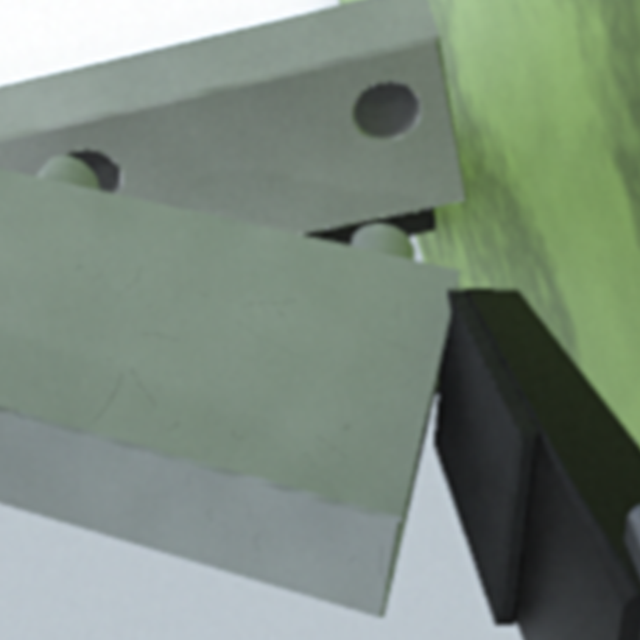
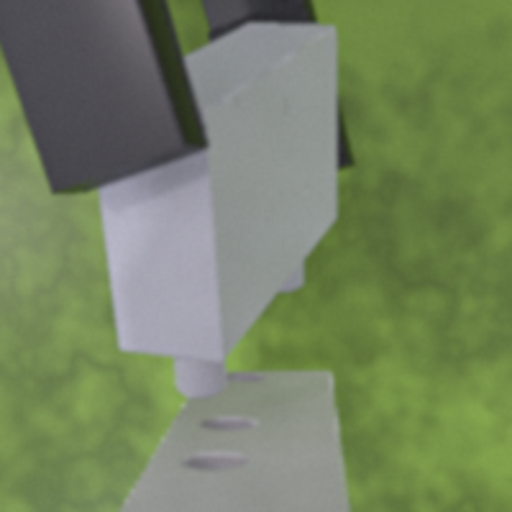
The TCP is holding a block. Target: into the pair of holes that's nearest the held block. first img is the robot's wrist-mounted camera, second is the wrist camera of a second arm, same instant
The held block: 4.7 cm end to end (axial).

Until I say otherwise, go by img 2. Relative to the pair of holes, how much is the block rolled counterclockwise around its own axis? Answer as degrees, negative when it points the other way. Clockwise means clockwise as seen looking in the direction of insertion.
-17
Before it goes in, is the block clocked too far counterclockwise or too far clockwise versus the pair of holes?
clockwise
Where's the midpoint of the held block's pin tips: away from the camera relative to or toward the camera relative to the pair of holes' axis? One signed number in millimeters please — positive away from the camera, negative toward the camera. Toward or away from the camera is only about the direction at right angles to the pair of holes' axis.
-2.3
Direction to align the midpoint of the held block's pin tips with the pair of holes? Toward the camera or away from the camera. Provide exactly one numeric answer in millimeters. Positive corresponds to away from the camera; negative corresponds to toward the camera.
2.3
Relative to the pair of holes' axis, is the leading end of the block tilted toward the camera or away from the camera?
Away
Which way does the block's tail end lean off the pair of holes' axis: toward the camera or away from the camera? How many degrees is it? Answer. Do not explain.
Toward, 18°
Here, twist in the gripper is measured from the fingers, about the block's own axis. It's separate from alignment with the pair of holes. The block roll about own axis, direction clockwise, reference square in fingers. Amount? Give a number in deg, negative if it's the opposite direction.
-1
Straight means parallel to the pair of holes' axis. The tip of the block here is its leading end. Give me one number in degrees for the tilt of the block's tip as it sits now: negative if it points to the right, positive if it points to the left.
-2°
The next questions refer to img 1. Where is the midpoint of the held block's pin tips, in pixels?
(223, 210)
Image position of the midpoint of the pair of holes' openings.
(234, 145)
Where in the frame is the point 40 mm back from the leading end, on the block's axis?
(107, 431)
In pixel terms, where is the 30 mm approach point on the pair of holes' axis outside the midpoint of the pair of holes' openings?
(233, 275)
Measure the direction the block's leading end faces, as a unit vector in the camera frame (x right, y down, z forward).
[0.31, -0.57, 0.76]
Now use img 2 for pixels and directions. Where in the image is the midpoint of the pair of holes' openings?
(237, 397)
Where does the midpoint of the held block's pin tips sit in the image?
(246, 331)
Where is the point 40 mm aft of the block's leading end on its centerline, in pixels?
(233, 106)
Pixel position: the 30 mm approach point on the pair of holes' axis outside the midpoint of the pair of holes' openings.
(234, 234)
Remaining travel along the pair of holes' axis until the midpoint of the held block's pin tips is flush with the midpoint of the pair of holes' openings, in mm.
12.8 mm
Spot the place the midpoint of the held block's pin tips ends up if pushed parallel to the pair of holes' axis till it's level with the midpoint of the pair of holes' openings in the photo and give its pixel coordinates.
(247, 400)
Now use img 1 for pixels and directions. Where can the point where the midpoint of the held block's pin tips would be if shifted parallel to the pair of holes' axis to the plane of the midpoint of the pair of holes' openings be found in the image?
(224, 160)
